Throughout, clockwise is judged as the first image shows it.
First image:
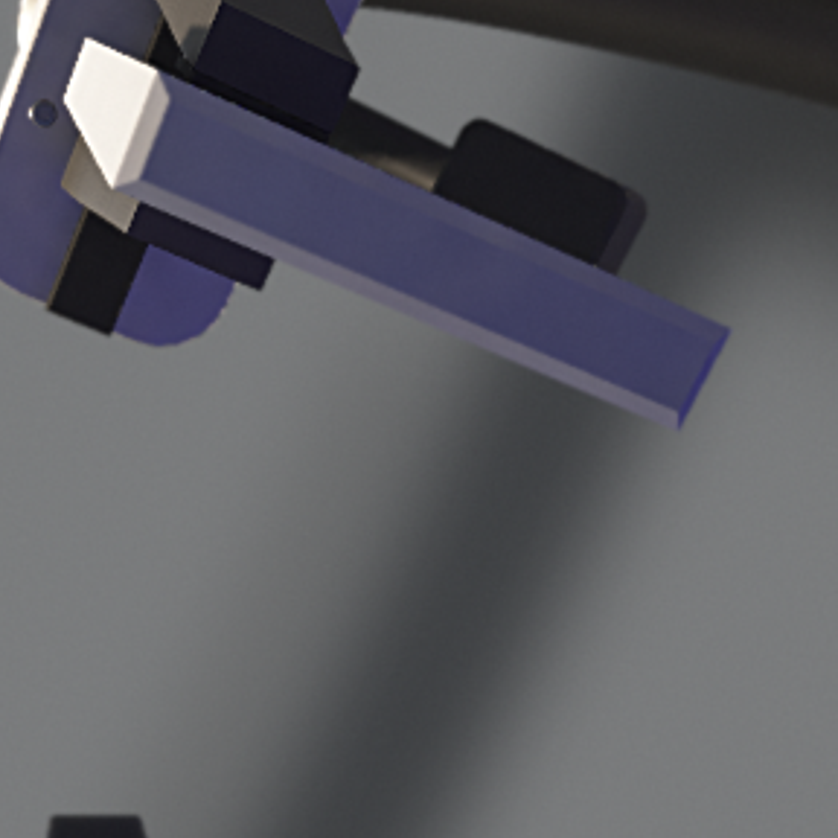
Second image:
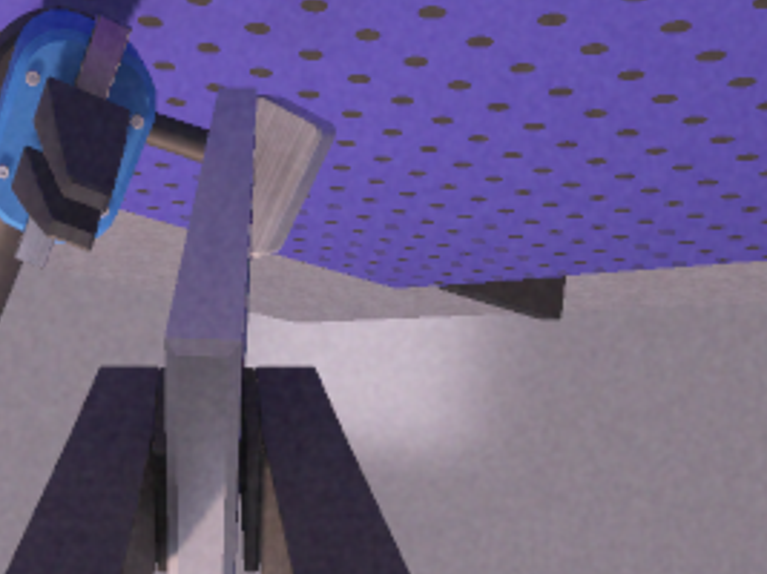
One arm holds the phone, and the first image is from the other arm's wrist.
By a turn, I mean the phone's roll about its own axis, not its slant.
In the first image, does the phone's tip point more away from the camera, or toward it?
Toward

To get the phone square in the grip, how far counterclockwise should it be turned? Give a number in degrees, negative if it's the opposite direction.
-1
